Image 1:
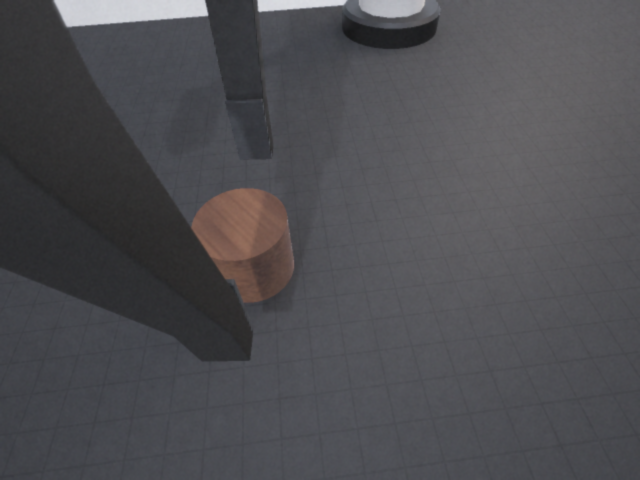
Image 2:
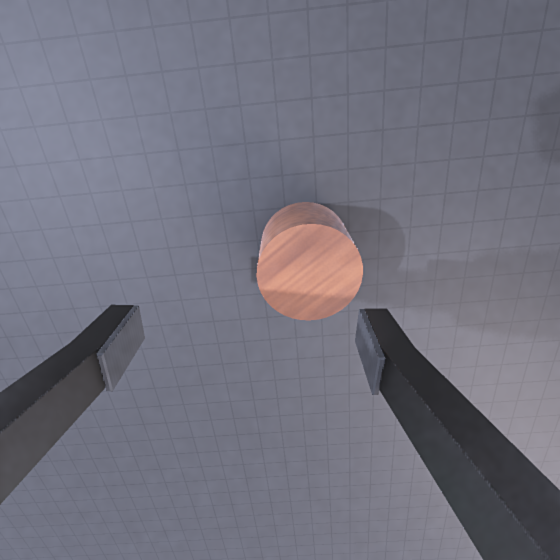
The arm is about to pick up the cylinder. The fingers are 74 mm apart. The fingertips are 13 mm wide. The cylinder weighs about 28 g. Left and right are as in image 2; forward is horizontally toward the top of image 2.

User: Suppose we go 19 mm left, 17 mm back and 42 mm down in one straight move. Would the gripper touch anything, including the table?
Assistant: Yes
